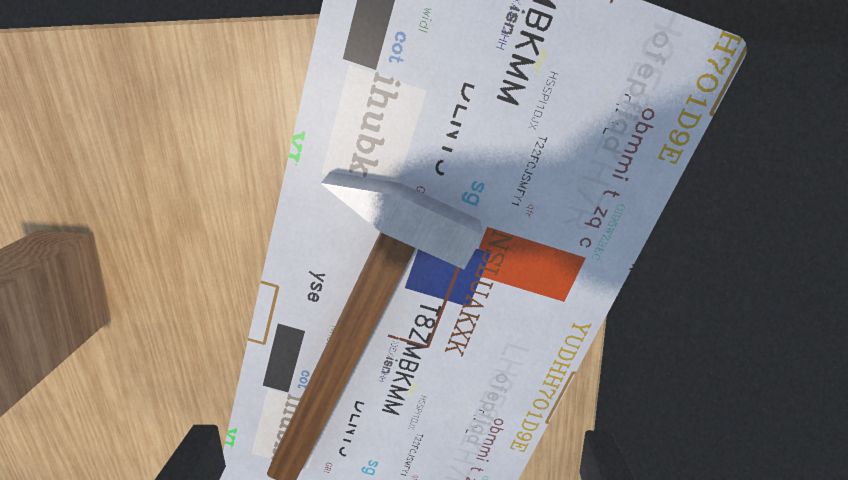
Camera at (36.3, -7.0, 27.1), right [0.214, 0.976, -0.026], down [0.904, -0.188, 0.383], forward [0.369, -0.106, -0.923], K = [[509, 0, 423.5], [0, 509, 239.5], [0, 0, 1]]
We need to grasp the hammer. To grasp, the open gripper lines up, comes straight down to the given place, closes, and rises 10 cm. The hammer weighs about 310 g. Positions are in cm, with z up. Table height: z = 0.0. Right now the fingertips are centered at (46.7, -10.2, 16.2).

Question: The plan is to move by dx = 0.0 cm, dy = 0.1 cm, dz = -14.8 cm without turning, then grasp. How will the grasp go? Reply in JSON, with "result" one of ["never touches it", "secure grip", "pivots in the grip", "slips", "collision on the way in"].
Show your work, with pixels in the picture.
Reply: Open fingertips: (329, 242) and (513, 243)
Their height above the table: 1.3 cm
Way in: clear.
The fingers overlap it by 0.9 cm from their tips.
Width at the pads: 5.9 cm
Once gripped, the pads press on it about 20° from head-on.
Weight: about 310 g
Center of mass: (403, 239), 1.3 cm horizontally from the middle of where it's gripped
The pads can hold that.
Answer: {"result": "secure grip"}

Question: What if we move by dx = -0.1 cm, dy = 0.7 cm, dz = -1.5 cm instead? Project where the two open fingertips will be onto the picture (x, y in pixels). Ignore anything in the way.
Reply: (262, 405) and (593, 409)

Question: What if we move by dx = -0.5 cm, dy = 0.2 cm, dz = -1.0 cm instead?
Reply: (236, 406) and (579, 411)

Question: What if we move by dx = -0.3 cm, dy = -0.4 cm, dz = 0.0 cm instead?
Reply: (205, 441) and (567, 446)
